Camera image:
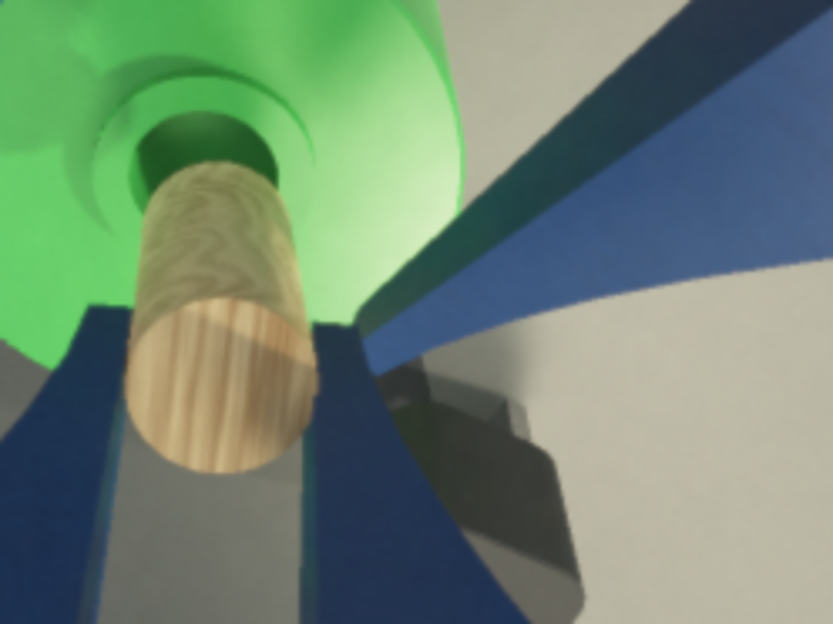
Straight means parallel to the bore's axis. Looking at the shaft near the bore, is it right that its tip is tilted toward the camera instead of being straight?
No
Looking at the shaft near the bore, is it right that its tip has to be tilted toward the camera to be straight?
Yes
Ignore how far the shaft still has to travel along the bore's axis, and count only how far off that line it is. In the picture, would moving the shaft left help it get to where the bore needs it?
Yes
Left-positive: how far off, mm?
-2 mm
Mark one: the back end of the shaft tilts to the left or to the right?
right
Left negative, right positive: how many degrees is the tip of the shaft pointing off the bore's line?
-2°
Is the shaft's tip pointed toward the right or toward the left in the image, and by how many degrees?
Toward the left, 2°
